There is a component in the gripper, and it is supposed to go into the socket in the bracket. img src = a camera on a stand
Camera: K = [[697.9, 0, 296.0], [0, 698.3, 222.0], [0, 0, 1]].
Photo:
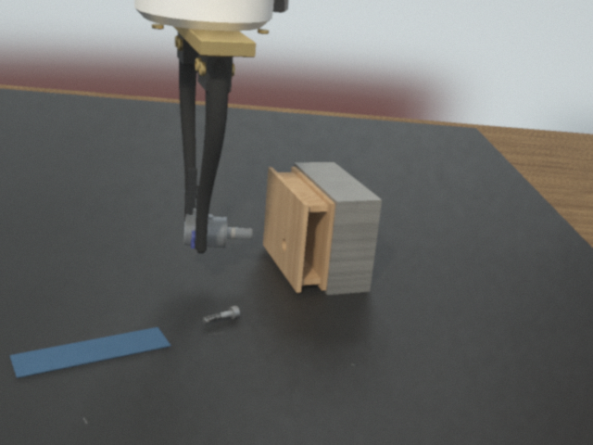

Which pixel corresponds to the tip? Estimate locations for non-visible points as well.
(251, 234)
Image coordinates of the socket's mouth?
(284, 244)
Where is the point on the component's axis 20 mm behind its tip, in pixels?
(212, 231)
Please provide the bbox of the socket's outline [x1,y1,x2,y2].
[282, 238, 286, 251]
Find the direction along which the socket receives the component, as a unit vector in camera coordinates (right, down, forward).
[0.94, -0.04, 0.33]
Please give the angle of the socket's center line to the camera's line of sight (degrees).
72
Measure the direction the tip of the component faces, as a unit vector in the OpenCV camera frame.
[0.98, 0.07, 0.19]
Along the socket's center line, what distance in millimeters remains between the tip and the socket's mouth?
16.9 mm
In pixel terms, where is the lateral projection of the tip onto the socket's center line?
(252, 246)
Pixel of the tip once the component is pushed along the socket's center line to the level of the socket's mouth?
(283, 232)
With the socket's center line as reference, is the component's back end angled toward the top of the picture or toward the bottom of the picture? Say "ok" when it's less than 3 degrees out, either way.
up
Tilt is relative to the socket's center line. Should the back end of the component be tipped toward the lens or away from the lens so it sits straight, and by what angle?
Toward the lens, 8°
